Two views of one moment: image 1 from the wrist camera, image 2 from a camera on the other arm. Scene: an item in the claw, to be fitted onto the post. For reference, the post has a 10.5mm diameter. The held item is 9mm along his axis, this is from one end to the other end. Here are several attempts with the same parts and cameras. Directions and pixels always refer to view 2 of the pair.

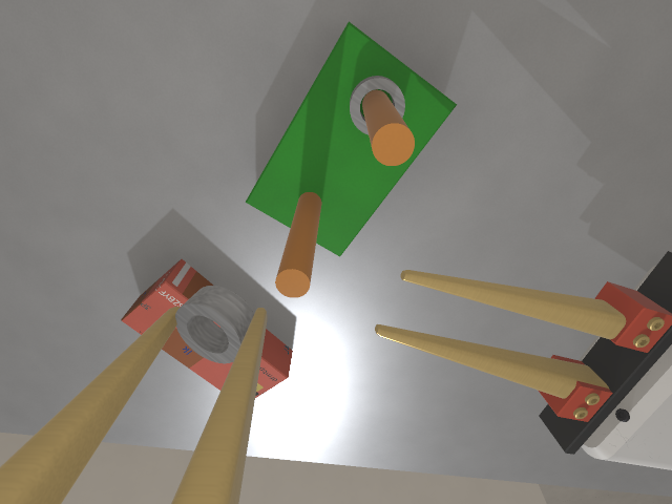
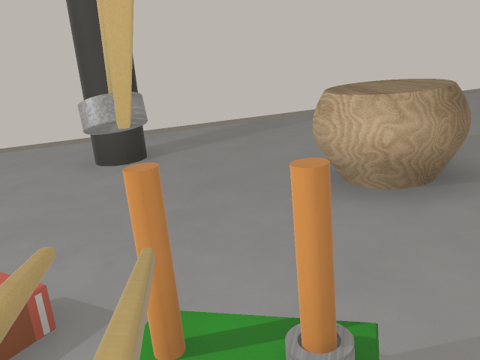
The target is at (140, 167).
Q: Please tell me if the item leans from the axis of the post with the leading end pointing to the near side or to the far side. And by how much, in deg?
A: Near side, 18°

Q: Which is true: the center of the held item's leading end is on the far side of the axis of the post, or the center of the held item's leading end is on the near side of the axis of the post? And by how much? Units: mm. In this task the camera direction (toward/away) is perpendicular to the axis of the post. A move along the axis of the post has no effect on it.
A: Far side, 18 mm

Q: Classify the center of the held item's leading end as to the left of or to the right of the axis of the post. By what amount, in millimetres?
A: Left, 5 mm

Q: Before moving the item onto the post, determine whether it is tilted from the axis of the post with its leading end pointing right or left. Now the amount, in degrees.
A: Right, 3°
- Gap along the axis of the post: 10 mm

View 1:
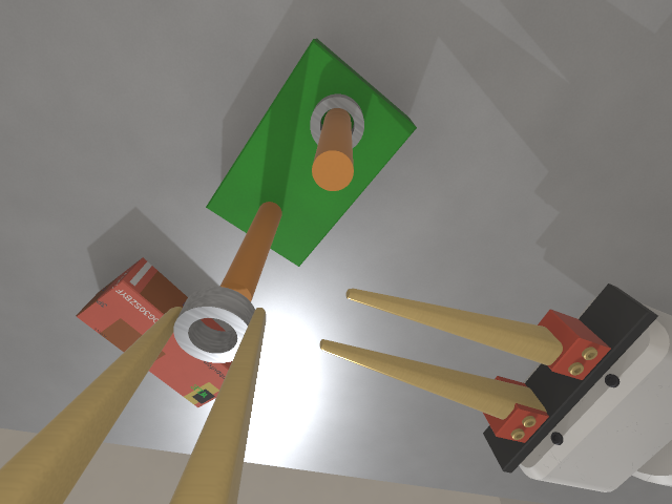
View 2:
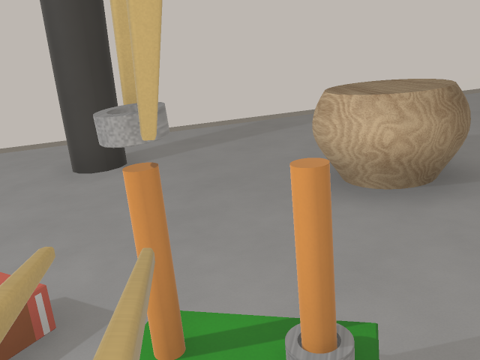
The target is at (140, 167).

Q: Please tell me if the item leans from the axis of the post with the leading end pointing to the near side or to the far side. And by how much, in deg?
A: Far side, 2°

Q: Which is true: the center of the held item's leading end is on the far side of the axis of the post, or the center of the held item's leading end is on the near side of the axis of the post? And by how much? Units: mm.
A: Far side, 2 mm

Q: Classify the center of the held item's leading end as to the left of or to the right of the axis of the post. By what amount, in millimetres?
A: 0 mm

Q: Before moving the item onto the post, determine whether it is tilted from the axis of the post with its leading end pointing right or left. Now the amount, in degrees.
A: Right, 2°
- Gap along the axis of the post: 8 mm
